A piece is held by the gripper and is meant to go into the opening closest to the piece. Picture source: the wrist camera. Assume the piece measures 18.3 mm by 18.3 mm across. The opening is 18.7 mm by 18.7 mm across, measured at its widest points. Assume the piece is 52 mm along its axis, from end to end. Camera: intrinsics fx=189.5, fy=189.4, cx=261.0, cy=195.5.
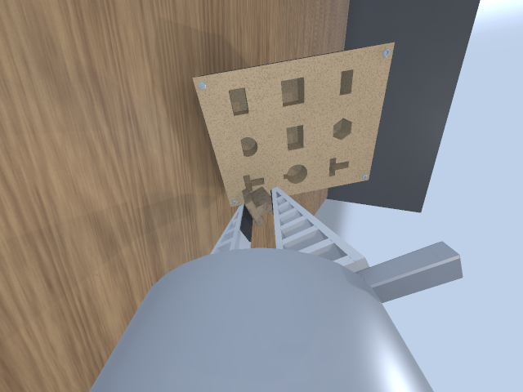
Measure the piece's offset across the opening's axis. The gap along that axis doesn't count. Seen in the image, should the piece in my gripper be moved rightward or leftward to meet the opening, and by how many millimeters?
Rightward, 1.5 mm
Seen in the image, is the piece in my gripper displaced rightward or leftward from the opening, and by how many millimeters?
Leftward, 1.5 mm
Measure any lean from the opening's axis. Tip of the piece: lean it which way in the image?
Right
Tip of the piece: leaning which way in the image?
Left
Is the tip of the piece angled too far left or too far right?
Too far left
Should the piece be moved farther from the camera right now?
No
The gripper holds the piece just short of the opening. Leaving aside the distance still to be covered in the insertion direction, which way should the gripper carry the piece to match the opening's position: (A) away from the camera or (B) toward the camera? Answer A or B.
B
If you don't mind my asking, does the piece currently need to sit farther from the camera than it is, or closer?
closer
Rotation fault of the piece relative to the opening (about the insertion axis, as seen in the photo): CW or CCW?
CCW
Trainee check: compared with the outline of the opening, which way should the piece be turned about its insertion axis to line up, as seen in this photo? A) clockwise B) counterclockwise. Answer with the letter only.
A
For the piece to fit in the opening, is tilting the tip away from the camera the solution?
No
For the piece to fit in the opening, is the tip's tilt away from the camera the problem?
Yes
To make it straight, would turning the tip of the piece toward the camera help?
Yes
